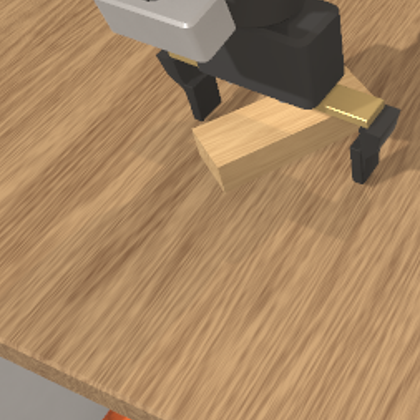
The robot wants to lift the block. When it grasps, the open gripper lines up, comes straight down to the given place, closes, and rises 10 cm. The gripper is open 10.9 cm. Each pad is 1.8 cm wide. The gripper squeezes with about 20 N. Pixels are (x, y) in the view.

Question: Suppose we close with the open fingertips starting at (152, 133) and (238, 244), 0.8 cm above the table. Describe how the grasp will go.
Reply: The fingers miss it, and close on air.
